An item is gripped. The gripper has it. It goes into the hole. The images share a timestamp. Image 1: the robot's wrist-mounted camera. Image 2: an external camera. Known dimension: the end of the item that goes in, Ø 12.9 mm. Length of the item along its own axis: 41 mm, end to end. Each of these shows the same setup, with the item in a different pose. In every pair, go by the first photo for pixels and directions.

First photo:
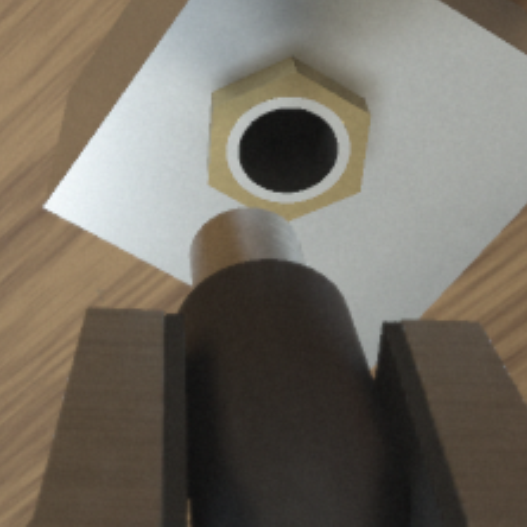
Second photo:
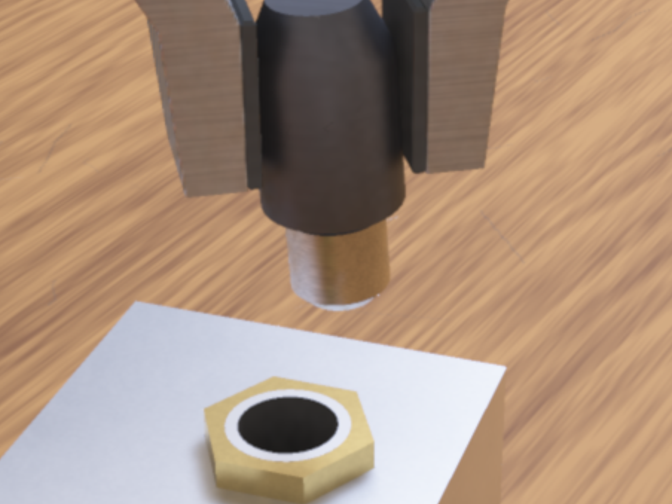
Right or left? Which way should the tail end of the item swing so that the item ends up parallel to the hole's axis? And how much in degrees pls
4° left
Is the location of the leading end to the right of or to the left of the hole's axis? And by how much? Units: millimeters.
7.6 mm left
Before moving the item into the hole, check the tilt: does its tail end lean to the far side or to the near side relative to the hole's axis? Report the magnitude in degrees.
1° to the far side

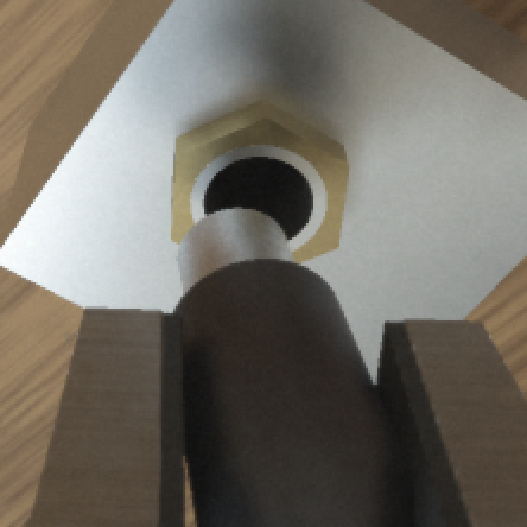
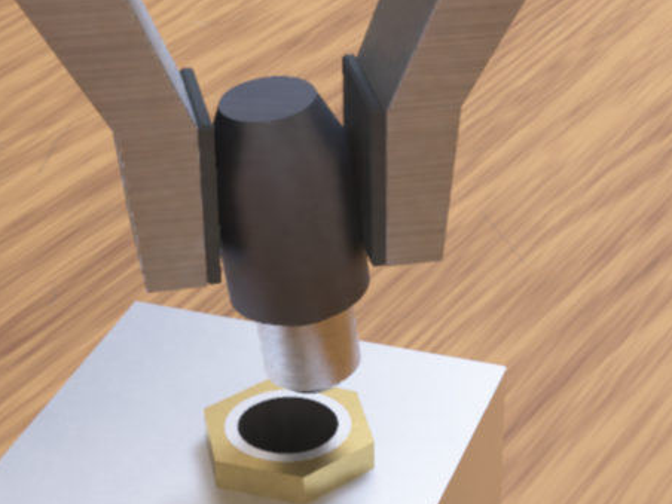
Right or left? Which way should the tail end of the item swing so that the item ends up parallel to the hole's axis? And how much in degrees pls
7° left
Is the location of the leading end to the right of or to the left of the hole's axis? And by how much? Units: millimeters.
4.0 mm left

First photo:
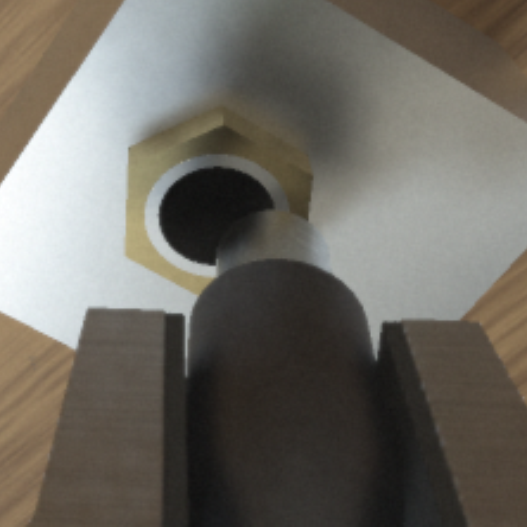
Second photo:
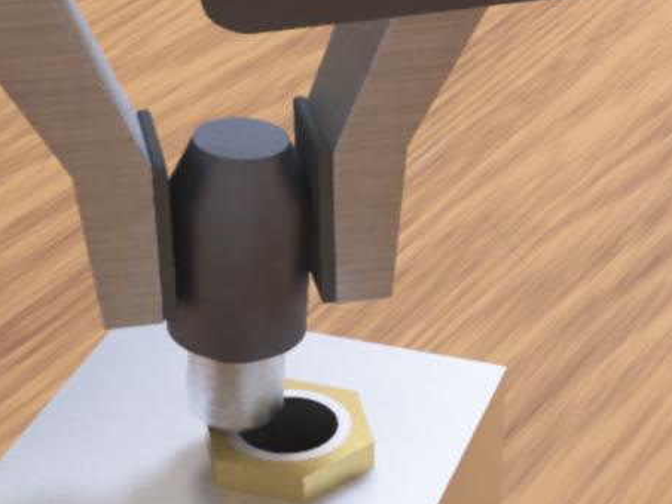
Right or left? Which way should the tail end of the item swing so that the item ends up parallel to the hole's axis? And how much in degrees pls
3° right
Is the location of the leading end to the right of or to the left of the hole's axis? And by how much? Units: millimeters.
5.9 mm right
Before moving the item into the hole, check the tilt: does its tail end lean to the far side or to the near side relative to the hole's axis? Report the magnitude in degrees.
1° to the near side

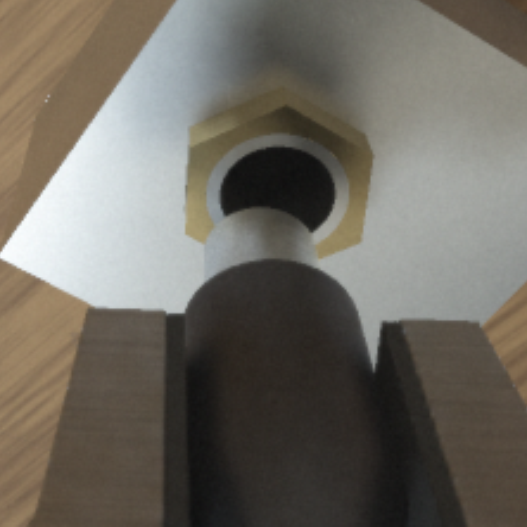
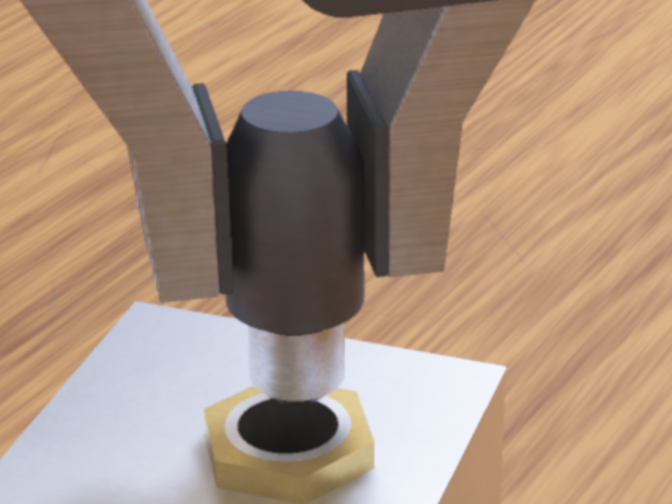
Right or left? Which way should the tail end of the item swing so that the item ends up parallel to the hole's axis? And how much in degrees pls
0°
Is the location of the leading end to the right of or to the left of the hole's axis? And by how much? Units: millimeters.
3.1 mm left
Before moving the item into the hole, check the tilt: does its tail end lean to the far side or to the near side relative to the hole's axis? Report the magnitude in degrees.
0°

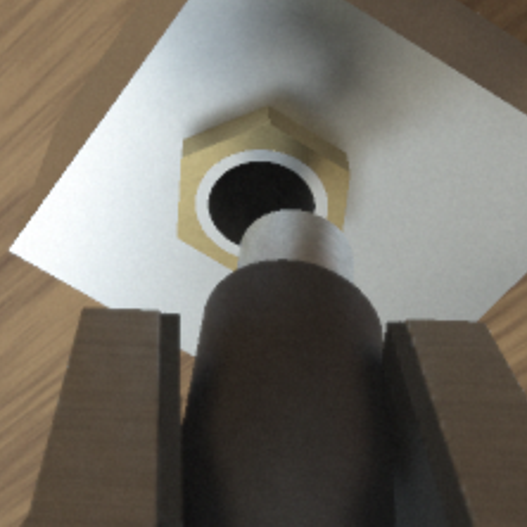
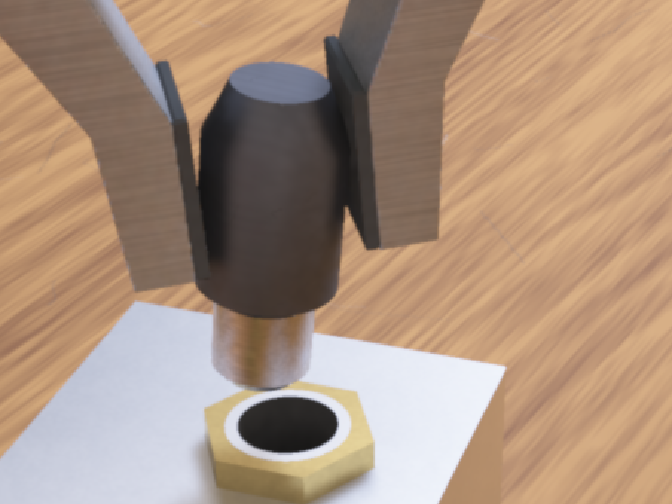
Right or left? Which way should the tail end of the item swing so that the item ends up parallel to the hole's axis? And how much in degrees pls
5° right
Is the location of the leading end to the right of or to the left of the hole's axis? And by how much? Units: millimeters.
4.0 mm right
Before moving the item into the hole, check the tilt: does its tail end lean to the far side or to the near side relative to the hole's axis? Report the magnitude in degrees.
1° to the near side
